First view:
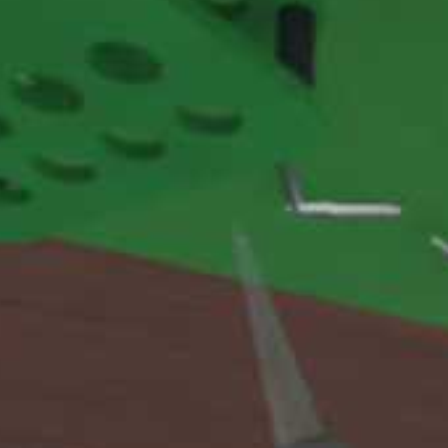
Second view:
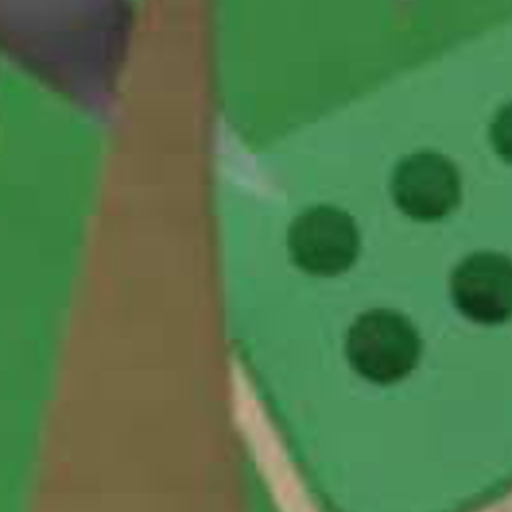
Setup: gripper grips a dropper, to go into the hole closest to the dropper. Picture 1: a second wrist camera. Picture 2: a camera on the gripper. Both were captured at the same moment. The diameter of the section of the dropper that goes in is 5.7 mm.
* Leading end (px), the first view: (235, 225)
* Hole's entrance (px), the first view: (208, 118)
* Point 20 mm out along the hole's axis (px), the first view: (199, 270)
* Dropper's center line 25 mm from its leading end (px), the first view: (292, 413)
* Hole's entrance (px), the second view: (324, 240)
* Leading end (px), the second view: (284, 202)
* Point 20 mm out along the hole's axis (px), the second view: (324, 185)
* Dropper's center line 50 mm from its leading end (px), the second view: (68, 26)
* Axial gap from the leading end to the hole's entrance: 14 mm
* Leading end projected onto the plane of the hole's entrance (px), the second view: (287, 240)
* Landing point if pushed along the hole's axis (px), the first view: (241, 118)
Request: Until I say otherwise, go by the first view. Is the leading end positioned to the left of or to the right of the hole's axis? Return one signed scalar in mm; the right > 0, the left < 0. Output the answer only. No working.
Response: 4
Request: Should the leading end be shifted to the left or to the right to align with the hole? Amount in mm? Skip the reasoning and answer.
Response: Left, 4 mm
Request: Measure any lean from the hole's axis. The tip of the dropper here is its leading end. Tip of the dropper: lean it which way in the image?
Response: Right
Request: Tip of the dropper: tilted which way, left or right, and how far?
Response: 17° to the left
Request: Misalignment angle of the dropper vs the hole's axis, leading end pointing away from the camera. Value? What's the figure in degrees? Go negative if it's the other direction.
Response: 6
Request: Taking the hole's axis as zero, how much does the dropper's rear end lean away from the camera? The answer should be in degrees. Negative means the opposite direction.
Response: -6
